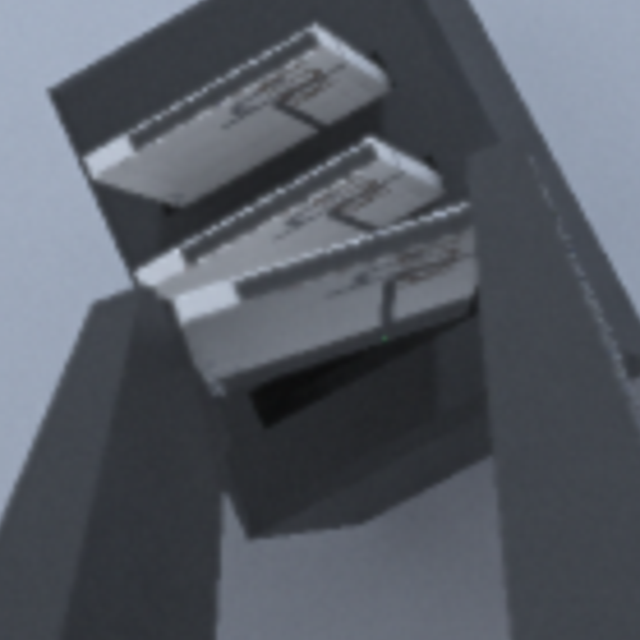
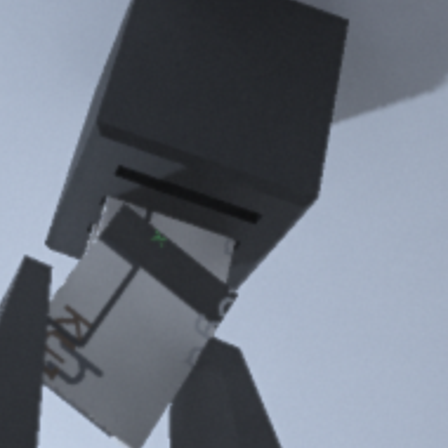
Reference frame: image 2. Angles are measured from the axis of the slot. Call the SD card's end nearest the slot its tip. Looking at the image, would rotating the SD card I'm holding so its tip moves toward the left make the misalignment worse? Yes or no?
No
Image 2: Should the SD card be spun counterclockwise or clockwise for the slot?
Counterclockwise
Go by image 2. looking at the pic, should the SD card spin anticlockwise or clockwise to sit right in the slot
anticlockwise
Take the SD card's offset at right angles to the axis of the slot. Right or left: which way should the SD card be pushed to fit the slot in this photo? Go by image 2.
It should be pushed to the left.
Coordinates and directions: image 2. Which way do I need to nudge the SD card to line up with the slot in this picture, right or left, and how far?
Left, 0.8 mm
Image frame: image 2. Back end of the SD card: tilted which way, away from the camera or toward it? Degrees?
Toward the camera, 3°
